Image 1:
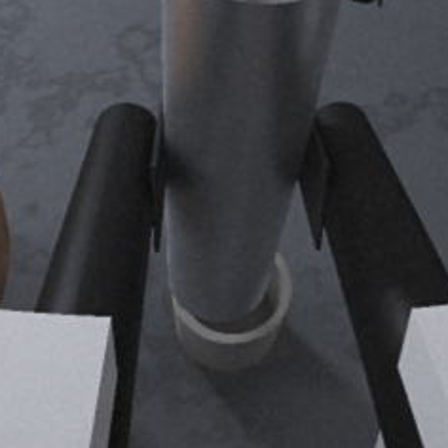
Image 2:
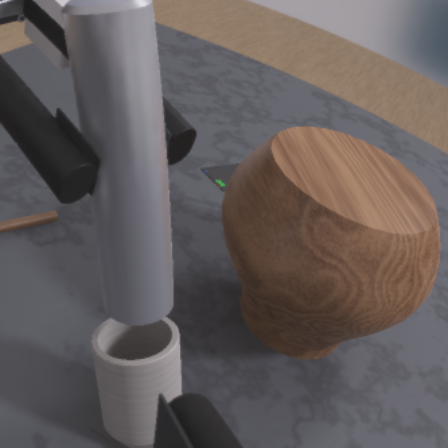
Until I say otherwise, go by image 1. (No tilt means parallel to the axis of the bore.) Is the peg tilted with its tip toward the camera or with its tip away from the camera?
It's tilted 5° with its tip toward the camera.
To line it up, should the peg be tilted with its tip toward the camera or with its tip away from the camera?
Tilt it 5° with its tip away from the camera.
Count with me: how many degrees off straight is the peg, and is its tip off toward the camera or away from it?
5 degrees, toward the camera.
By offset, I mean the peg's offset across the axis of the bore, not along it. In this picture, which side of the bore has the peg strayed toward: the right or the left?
It has strayed toward the left.
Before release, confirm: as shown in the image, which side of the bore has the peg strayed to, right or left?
Left
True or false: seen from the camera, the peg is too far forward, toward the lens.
True
